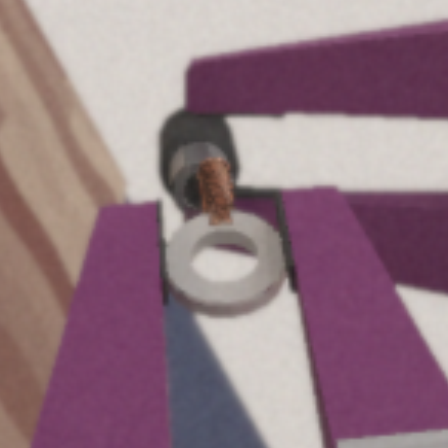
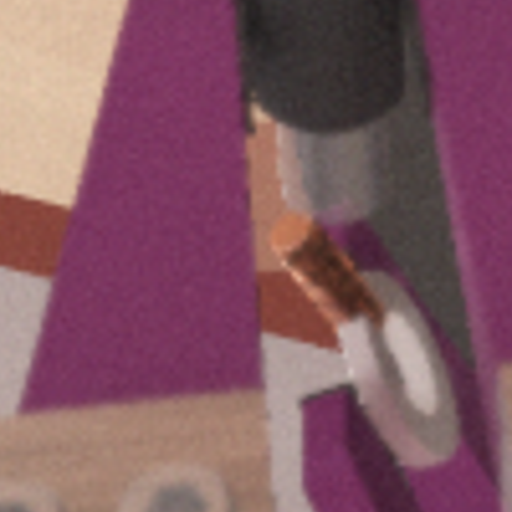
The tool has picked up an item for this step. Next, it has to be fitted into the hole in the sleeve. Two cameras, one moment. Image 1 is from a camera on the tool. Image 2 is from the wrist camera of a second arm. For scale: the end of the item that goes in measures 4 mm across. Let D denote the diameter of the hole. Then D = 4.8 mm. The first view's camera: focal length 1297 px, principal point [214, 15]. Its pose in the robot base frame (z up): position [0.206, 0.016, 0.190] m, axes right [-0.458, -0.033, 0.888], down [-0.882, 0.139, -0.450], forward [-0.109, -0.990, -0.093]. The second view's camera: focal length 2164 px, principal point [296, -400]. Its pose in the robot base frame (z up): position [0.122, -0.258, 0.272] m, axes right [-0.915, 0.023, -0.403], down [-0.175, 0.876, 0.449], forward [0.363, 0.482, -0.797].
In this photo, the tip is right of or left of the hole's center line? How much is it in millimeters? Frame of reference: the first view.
Right, 1.8 mm

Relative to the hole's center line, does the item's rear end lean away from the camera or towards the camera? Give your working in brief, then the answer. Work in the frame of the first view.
If it were straight, the item would be seen about 17° from end-on
It's seen about 44° from end-on
Its rear end leans 44 - 17 = 27° away from the camera, so its tip points towards the camera
Answer: Away

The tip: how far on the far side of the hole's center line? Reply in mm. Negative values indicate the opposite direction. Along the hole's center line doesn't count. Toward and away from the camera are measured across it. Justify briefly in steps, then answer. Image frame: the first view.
The first view: tip at [213, 168], hole at [202, 190]
The second view: tip at [291, 228], hole at [336, 191]
Let g be the gap along the axis, d the offset away from the first view's camera, and s the offset to the right in the first view
s ≈ 1.8 mm
In the first view it looks -2.6 mm out along the axis: 0.31 g + 0.95 d - 0.02 s = -2.6
In the second view it looks 2.4 mm out along the axis: 0.77 g + 0.08 d + 0.63 s = 2.4
Solving: g = 2.0 mm, d = -3.3 mm
Answer: -3.3

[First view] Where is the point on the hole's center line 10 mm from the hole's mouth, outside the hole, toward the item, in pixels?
[206, 216]

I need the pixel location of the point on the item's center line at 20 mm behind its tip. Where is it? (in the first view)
[228, 293]

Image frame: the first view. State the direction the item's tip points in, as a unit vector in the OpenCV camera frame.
[-0.08, -0.61, 0.79]

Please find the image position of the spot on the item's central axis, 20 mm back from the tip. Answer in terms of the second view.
[427, 408]

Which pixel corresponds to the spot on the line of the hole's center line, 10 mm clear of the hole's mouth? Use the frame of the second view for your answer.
[344, 297]

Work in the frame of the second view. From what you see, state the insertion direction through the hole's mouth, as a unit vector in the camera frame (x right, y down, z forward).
[-0.06, -0.91, -0.41]

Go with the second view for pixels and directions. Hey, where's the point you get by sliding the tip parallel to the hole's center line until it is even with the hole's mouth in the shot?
[289, 207]

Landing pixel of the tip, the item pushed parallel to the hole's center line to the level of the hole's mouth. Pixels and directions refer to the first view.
[212, 163]

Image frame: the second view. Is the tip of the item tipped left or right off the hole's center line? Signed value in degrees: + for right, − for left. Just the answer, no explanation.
-27
